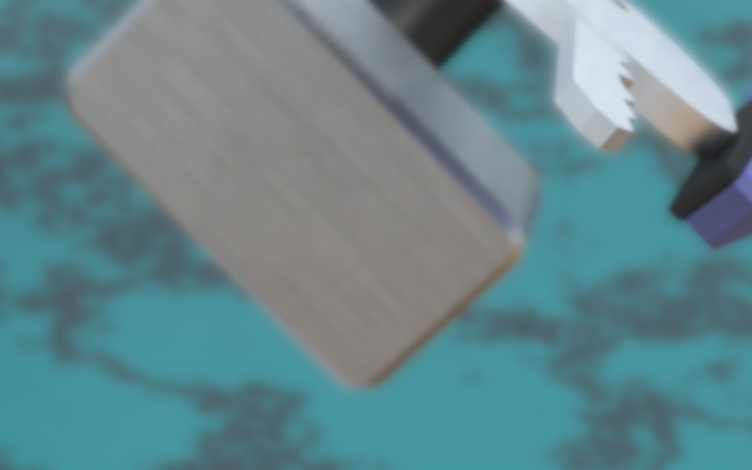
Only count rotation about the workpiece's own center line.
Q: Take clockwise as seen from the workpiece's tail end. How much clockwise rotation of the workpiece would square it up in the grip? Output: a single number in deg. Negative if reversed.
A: -5
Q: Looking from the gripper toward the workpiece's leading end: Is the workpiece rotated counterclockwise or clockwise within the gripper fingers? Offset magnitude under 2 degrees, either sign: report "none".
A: clockwise
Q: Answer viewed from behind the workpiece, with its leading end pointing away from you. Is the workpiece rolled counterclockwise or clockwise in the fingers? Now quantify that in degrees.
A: clockwise, 5 degrees
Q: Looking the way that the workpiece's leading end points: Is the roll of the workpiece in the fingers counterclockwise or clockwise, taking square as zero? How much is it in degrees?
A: clockwise, 5 degrees
